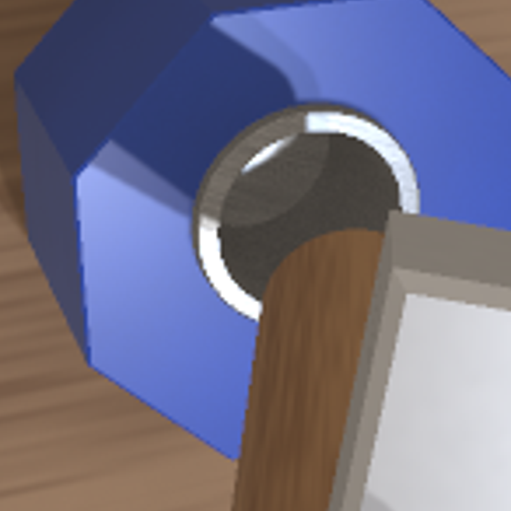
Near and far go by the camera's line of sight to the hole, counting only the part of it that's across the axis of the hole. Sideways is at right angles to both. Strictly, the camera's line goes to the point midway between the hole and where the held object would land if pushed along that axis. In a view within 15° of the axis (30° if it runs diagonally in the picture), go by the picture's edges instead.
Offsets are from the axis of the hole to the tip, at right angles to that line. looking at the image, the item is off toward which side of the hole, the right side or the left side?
the left side
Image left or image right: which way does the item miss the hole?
Image left
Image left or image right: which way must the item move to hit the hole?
Image right
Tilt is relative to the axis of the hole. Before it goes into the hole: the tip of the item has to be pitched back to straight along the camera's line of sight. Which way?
Toward the lens
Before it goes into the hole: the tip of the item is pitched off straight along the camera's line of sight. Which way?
Away from the lens
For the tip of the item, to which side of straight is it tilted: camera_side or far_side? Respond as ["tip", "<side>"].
["tip", "far_side"]
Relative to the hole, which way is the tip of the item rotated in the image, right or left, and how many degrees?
Right, 14 degrees
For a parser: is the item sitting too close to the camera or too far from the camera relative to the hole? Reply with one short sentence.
It is too close to the camera.
